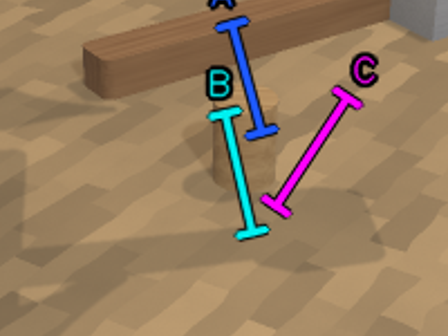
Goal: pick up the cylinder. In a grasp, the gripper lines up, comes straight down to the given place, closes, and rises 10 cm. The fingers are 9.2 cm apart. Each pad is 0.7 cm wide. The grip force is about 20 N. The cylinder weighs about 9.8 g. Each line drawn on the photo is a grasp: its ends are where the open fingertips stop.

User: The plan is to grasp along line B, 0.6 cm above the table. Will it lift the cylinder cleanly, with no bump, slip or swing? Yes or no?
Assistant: Yes
